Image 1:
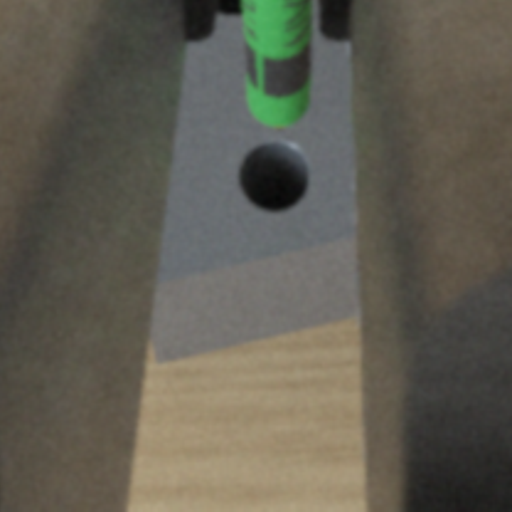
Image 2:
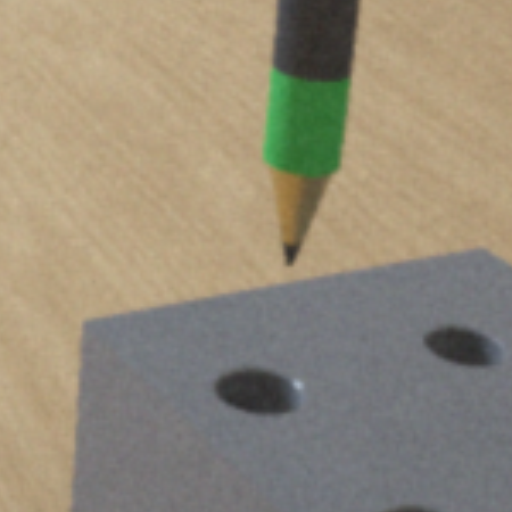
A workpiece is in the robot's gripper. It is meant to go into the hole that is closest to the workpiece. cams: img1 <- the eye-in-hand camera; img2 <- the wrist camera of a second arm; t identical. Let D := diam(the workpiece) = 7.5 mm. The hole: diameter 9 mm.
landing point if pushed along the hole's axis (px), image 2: (273, 393)
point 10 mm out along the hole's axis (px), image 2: (270, 302)
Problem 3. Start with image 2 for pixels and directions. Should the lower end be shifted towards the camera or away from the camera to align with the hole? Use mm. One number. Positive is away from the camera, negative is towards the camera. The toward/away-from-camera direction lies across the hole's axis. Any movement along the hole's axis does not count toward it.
0.2
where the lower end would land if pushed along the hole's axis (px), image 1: (280, 166)
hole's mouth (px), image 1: (274, 175)
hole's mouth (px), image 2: (259, 390)
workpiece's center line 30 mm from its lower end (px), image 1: (278, 33)
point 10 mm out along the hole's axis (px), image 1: (273, 149)
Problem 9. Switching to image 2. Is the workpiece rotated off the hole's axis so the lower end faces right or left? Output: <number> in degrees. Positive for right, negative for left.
-0.1
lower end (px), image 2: (289, 265)
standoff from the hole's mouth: 14.3 mm
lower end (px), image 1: (279, 127)
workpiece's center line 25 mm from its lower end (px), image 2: (317, 17)
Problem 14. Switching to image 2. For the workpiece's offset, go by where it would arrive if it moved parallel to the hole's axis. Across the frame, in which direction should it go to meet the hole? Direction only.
left
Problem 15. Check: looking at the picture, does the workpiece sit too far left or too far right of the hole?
Too far right
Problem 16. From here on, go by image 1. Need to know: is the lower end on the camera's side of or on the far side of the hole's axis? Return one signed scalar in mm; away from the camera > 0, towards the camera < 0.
1.1
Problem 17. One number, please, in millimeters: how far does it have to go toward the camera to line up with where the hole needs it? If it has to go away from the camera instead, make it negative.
+1.1 mm
